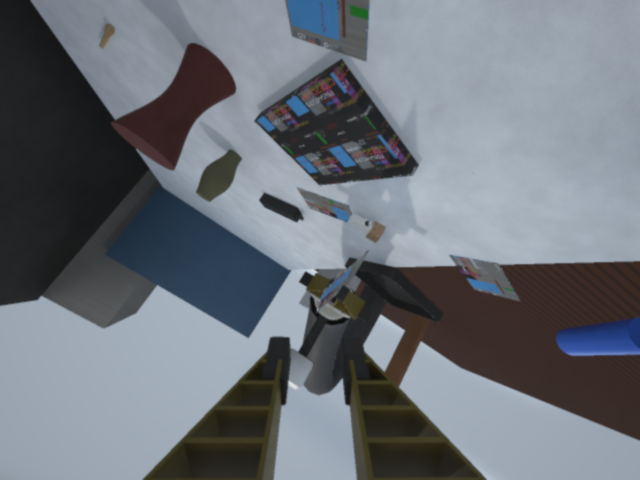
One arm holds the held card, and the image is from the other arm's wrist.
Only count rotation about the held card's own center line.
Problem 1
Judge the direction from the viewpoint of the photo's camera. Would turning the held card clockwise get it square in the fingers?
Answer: no
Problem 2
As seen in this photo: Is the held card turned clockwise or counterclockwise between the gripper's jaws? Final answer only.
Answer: clockwise
